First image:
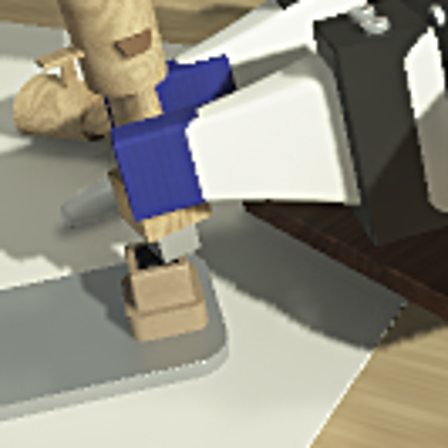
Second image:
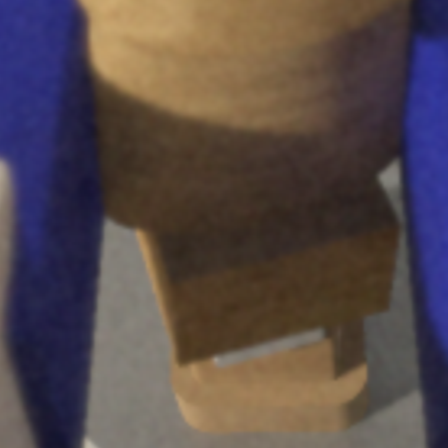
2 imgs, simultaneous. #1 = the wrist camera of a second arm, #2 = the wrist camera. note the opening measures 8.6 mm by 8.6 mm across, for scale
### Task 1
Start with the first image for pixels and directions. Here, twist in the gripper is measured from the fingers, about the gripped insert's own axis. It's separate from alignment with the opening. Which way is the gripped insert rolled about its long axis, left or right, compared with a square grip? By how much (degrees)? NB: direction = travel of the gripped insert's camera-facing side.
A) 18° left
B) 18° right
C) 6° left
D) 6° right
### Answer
B

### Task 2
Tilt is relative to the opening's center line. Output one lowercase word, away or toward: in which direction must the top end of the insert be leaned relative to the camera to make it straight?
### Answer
toward

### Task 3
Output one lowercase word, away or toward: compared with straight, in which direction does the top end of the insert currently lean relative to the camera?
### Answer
away

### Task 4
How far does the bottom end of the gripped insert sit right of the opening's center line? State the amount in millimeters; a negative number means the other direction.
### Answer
+4.2

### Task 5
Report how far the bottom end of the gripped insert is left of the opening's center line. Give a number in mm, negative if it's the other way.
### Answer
-4.2

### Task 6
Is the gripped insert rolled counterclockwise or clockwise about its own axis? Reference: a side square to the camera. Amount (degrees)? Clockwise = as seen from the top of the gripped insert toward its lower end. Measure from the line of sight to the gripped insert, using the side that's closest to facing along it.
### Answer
Unclear from this view: probably between 2° counterclockwise and 37° counterclockwise. I'd look again from closer, or from another side.

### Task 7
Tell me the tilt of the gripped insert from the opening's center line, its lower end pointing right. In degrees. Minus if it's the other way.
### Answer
+5

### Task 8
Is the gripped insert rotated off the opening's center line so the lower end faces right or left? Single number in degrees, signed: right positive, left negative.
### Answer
+5

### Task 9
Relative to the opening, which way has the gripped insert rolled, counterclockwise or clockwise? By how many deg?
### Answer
counterclockwise, 18°

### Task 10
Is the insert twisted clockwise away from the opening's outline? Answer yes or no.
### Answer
No

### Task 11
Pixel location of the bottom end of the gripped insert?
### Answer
x=174, y=248

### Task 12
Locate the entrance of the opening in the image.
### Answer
x=155, y=254

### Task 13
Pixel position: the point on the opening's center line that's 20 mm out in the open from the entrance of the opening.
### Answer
x=139, y=172

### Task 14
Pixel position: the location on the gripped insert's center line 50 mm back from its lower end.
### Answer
x=112, y=26

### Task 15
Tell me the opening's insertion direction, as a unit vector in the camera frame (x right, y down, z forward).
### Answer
[0.15, 0.89, 0.44]

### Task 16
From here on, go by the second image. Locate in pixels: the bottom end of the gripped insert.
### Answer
x=253, y=310

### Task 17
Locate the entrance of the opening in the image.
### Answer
x=257, y=266

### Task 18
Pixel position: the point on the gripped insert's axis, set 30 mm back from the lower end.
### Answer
x=252, y=57

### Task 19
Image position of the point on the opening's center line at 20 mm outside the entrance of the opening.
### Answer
x=232, y=130

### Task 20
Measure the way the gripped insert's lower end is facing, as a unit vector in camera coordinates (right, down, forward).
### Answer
[0.06, 0.67, 0.74]

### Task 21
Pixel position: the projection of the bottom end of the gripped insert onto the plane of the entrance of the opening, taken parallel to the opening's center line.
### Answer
x=254, y=314

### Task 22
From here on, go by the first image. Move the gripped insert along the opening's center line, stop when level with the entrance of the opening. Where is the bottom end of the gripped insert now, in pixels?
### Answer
x=175, y=251

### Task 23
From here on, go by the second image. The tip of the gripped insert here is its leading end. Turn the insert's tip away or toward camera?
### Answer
away

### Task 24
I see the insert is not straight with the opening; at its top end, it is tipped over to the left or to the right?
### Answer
It is tipped to the right.
